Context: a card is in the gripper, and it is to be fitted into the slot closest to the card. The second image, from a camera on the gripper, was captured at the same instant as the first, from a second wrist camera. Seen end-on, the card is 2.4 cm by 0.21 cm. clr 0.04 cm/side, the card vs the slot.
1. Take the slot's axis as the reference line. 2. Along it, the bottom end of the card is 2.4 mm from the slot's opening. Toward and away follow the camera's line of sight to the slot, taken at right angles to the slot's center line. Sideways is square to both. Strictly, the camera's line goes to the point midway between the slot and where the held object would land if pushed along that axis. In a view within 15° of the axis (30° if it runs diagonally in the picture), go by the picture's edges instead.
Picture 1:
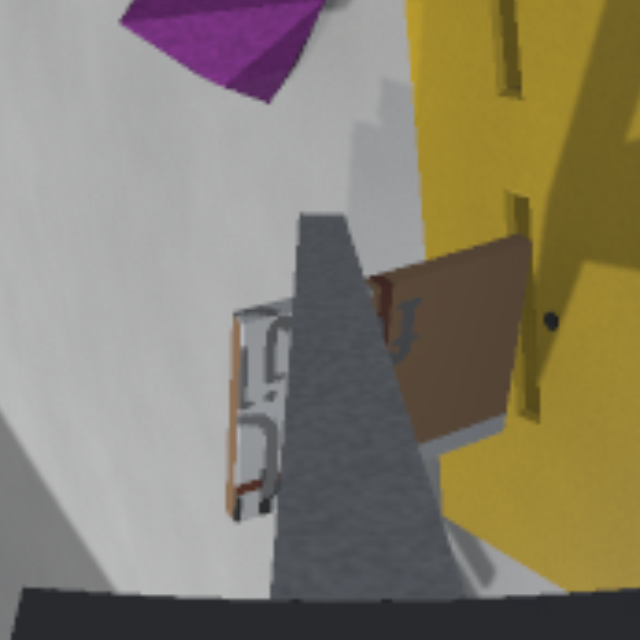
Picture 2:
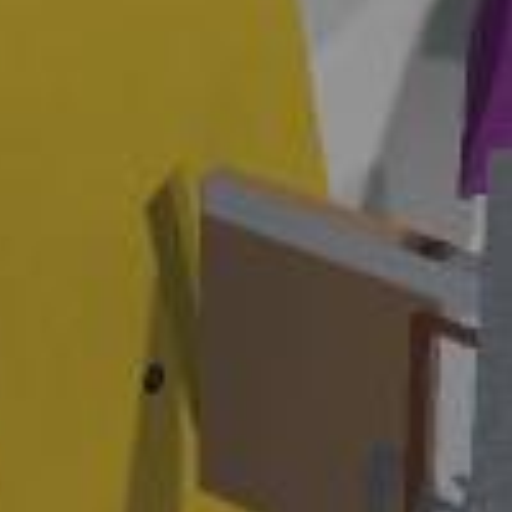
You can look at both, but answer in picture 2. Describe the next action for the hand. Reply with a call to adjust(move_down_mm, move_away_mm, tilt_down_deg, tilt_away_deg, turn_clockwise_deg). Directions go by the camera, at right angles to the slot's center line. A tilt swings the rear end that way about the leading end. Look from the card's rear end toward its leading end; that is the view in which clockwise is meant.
adjust(0.2, 2.3, 0, -1, -15)
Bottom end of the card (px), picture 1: [512, 335]
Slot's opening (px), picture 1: [523, 309]
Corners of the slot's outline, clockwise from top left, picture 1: [508, 195], [525, 199], [536, 418], [520, 410]
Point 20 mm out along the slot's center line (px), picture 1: [359, 364]
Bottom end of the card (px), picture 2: [206, 327]
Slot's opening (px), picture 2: [192, 324]
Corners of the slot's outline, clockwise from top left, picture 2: [176, 177], [229, 431], [207, 462], [151, 206]
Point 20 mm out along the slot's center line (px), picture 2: [441, 422]
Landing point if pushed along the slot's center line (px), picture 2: [178, 316]
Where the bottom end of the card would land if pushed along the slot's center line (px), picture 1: [531, 329]
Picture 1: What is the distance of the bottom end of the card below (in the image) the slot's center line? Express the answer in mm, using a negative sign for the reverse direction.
+2.3
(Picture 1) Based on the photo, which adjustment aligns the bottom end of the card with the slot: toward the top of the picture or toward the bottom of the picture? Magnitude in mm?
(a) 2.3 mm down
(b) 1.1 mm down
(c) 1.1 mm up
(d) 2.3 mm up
d
